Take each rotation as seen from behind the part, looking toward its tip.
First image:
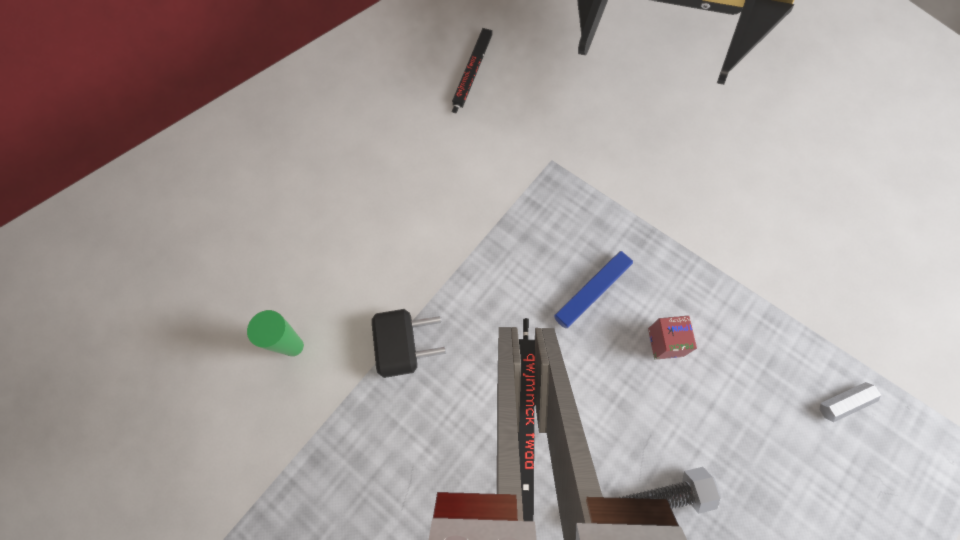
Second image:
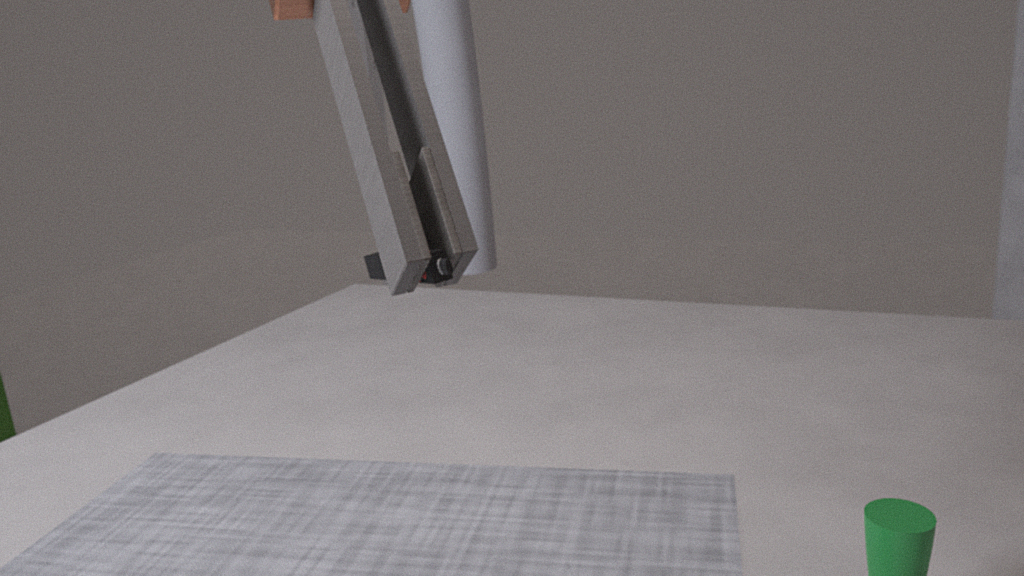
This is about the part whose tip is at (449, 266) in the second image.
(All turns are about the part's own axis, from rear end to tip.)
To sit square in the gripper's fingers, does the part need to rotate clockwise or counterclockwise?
counterclockwise
